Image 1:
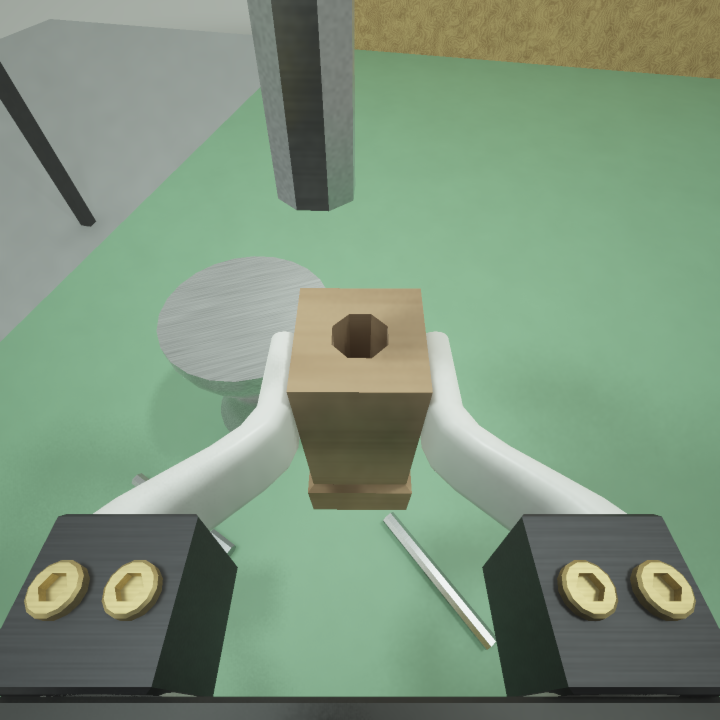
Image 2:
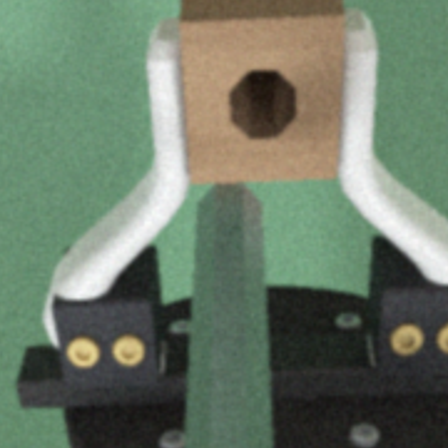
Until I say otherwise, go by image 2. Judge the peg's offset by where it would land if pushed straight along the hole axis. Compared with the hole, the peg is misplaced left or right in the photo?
Left
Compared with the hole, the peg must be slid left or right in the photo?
Right
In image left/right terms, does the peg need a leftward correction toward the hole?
No
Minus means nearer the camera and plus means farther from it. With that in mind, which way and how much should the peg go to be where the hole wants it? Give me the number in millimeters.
-1.0 mm
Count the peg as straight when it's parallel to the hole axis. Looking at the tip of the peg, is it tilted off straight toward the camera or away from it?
Away
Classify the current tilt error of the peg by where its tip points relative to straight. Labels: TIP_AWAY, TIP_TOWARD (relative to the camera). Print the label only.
TIP_AWAY
